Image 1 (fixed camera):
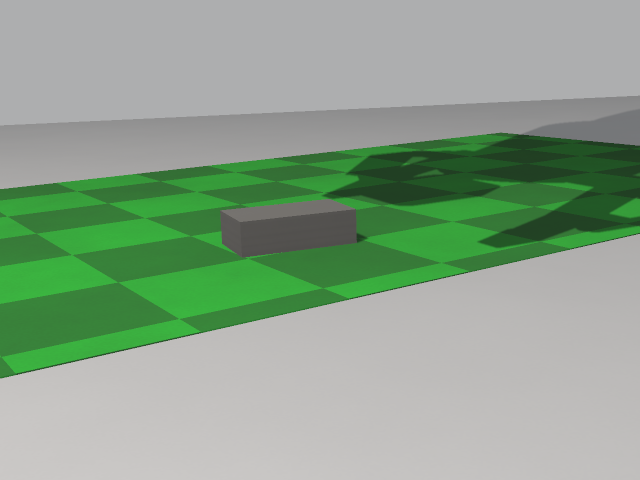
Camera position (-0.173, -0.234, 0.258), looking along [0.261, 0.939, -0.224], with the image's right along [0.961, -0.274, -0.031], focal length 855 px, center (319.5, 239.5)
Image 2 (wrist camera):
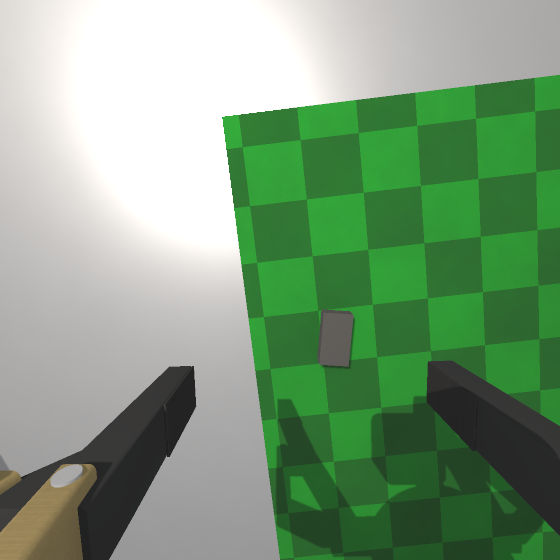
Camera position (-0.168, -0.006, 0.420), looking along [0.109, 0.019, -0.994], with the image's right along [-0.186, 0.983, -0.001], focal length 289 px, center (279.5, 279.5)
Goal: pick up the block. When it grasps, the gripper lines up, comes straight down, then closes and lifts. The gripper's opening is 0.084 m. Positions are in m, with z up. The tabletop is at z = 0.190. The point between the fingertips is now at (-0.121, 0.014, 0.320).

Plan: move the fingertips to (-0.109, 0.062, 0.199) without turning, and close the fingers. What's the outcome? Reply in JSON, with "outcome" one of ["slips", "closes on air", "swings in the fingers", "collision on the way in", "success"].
{"outcome": "success"}

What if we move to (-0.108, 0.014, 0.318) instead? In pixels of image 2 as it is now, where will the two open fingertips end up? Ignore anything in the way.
(191, 415) and (414, 411)

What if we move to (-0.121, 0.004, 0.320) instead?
(166, 381) and (398, 376)

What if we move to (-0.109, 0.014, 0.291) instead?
(209, 382) and (388, 378)

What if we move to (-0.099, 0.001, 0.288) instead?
(180, 393) and (354, 389)

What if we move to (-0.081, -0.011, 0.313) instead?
(124, 460) and (333, 456)

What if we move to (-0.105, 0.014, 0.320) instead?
(188, 427) and (416, 423)
